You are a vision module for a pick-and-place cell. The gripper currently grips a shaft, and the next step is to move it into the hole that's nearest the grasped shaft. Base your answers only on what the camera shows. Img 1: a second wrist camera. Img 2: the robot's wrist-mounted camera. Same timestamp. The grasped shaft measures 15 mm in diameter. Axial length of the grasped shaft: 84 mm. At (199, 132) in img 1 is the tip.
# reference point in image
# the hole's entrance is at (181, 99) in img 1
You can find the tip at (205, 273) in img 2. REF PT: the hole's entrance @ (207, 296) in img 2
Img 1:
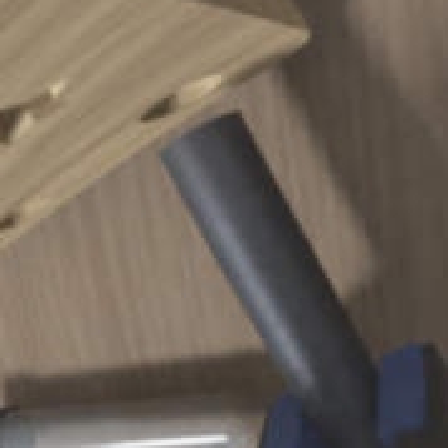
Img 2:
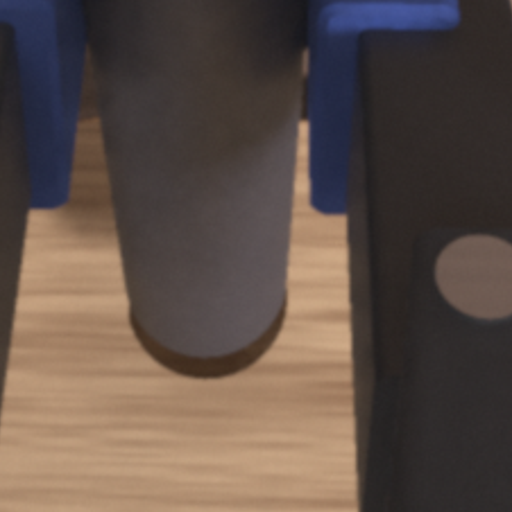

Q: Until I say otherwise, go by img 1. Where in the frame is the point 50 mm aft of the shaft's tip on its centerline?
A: (340, 389)
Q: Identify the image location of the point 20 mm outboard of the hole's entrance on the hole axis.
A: (237, 204)
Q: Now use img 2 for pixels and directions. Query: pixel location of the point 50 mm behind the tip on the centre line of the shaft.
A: (197, 35)
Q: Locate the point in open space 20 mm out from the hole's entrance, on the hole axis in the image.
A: (204, 221)
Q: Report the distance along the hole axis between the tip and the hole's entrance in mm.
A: 6 mm
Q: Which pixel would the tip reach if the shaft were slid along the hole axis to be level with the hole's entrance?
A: (206, 296)
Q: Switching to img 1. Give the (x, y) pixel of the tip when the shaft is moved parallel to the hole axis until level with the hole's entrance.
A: (181, 99)
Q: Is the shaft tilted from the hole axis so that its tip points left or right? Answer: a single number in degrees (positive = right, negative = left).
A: 0
